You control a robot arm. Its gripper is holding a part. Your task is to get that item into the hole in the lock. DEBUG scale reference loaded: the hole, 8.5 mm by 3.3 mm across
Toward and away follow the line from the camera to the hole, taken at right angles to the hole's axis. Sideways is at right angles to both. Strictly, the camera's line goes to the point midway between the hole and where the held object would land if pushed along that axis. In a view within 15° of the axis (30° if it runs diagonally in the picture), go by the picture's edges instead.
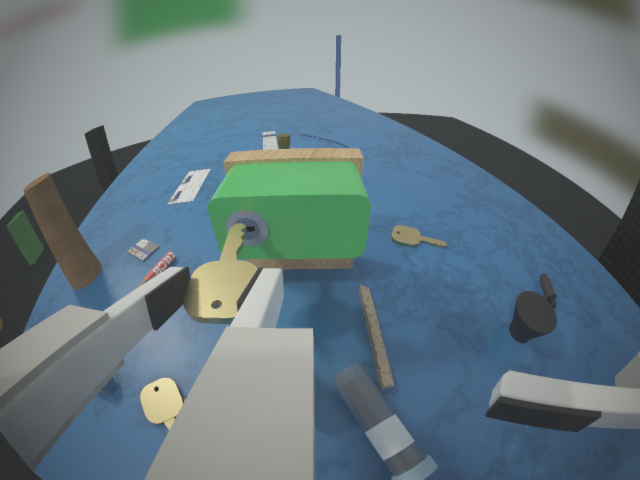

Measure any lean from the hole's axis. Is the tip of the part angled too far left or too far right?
Too far left
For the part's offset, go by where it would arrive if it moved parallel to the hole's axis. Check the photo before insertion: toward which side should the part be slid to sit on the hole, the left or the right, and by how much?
The right, 3.8 mm
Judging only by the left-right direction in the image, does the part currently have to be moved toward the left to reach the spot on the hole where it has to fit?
No
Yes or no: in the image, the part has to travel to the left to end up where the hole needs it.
No
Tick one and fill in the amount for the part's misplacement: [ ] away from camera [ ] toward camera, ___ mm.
Toward camera, 5.7 mm
